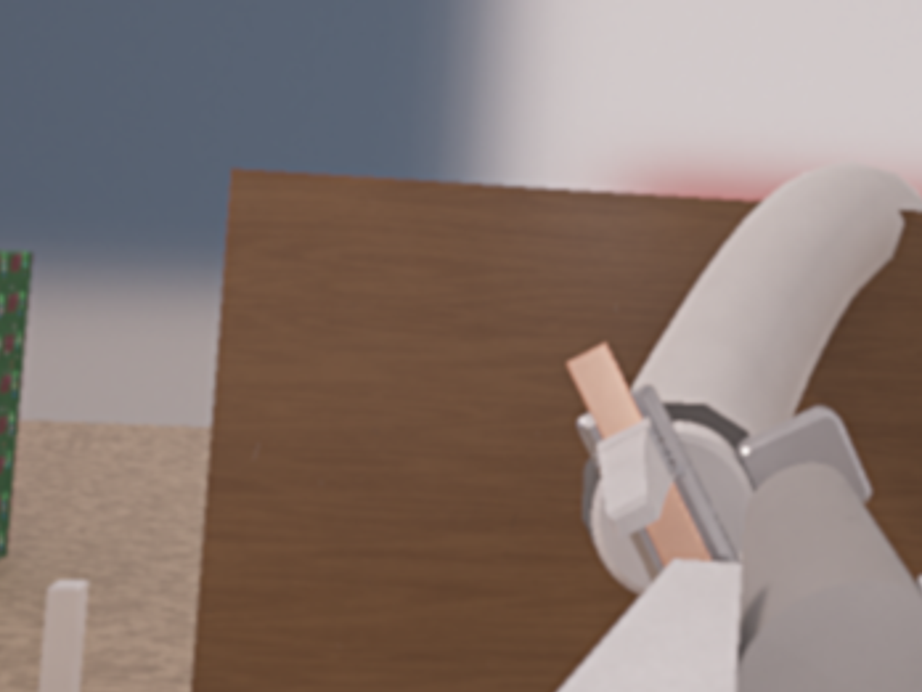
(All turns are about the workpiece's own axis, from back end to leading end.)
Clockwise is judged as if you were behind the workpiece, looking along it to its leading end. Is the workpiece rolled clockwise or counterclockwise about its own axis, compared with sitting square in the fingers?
counterclockwise
